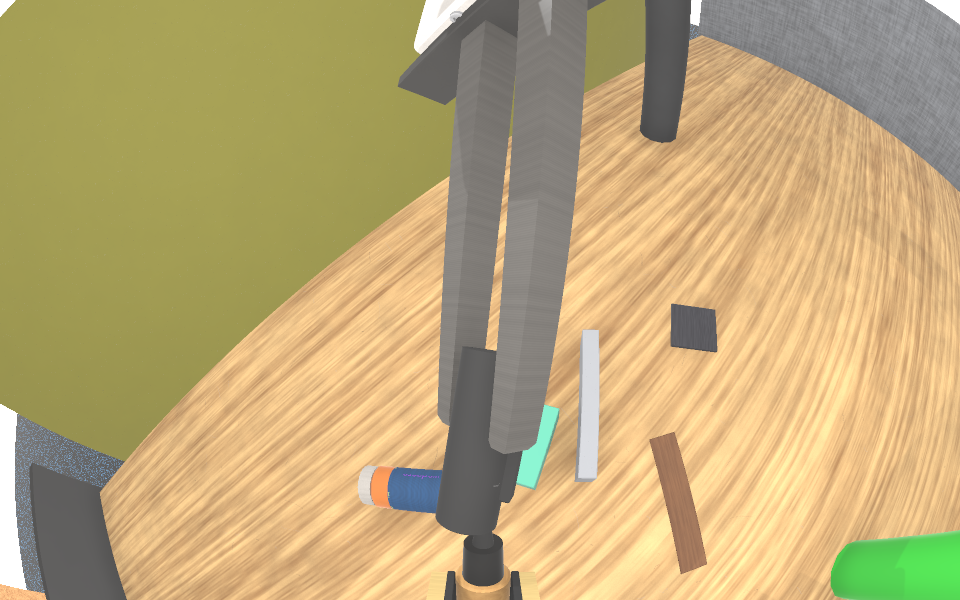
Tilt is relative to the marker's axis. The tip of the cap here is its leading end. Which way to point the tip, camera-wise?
Away from the camera.
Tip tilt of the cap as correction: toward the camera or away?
As correction, the tip should be tilted 5° away from the camera.
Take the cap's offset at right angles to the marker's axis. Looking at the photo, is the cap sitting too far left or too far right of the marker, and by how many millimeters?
Too far left, 4.3 mm
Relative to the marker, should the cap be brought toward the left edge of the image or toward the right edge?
It should be brought toward the right edge.
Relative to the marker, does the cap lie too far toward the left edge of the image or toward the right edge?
It lies too far toward the left edge.
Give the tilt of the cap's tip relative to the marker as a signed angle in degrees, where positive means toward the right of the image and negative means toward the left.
-9°
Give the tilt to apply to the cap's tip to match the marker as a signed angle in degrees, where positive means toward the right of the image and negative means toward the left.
+9°
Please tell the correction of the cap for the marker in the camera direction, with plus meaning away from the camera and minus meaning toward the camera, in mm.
+2.3 mm
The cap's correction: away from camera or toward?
Away from the camera.
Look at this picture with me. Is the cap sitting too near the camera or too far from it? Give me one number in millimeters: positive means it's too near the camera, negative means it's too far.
+2.3 mm
